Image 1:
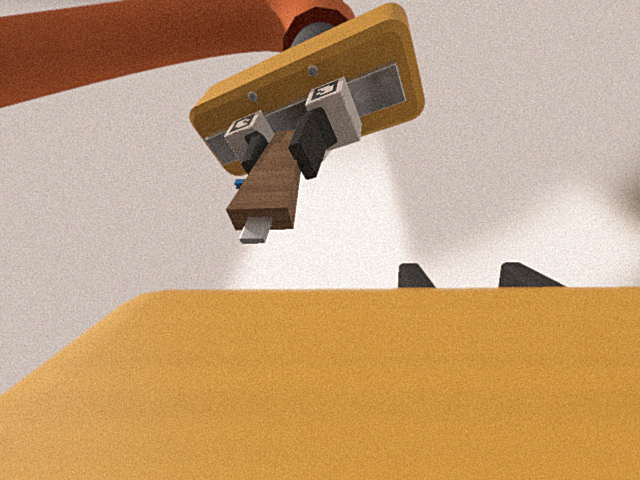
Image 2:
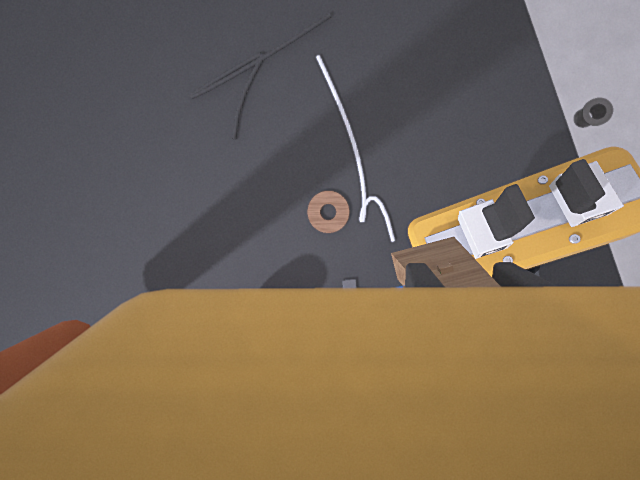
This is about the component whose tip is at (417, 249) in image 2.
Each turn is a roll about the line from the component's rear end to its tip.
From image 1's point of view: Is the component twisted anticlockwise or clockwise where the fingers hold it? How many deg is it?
15 degrees clockwise
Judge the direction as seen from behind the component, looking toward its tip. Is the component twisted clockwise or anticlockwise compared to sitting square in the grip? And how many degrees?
15 degrees anticlockwise
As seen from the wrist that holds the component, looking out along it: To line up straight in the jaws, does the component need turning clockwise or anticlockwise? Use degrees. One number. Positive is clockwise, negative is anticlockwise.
15
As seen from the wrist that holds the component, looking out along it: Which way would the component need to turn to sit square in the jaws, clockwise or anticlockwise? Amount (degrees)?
15 degrees clockwise
